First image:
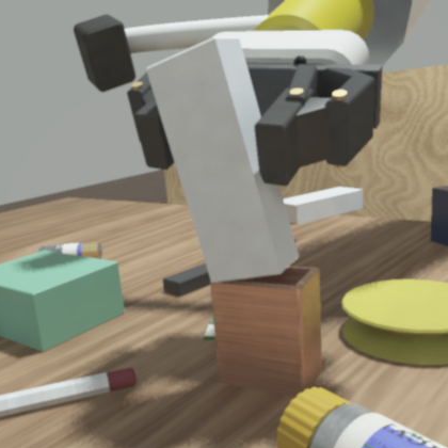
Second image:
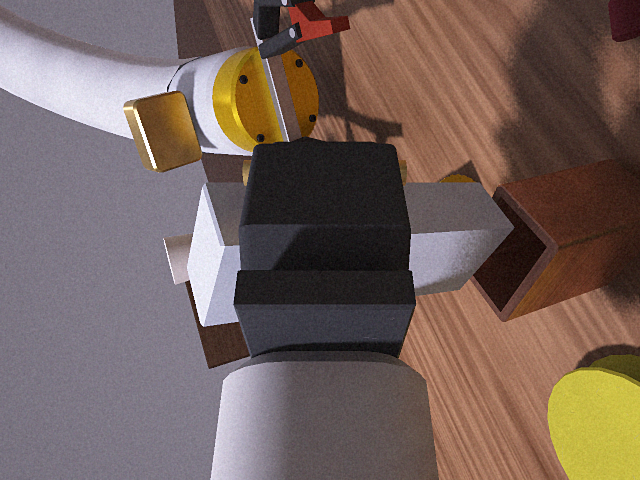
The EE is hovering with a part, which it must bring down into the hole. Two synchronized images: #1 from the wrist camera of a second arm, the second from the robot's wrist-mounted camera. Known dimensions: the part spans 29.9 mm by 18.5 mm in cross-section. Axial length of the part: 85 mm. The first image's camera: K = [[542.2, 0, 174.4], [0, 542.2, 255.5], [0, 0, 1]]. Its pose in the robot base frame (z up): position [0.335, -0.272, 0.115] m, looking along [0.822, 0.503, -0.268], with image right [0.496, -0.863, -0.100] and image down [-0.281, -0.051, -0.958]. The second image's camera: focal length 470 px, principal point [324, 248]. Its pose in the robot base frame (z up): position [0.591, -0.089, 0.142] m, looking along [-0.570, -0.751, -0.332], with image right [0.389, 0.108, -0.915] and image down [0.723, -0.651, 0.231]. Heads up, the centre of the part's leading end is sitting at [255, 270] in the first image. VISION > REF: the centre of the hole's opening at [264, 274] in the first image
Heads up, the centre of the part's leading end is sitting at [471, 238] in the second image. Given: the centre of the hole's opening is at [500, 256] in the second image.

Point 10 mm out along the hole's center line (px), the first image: [263, 250]
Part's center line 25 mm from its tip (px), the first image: [237, 209]
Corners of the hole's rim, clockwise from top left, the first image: [218, 279], [238, 264], [311, 269], [295, 285]
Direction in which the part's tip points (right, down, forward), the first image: [0.30, 0.94, 0.18]
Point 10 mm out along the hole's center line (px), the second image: [474, 264]
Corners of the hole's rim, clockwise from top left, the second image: [500, 196], [547, 246], [500, 312], [464, 264]
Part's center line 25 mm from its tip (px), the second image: [407, 242]
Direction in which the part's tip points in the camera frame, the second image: [0.88, -0.07, 0.47]
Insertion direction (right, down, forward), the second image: [0.91, -0.23, 0.33]
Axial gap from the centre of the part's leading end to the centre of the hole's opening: 4.5 mm
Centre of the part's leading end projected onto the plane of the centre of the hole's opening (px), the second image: [482, 234]
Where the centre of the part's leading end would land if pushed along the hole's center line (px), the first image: [256, 281]
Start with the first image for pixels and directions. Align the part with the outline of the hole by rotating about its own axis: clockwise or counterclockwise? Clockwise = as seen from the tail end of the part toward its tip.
Counterclockwise
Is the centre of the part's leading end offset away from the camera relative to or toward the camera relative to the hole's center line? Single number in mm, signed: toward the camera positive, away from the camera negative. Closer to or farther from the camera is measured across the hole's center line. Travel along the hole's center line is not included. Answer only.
+8.9
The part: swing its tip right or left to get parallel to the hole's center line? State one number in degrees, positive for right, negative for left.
-12.1
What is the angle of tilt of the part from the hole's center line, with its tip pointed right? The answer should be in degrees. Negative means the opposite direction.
+12.1
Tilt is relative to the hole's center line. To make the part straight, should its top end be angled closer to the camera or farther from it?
It should be angled closer to the camera.
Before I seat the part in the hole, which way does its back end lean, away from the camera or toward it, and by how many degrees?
Away from the camera, by 3.3 degrees.
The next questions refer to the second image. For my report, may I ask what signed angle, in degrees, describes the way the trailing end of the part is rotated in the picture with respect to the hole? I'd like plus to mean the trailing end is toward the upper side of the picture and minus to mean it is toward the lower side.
+7.8°
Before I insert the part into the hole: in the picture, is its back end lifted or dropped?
Lifted
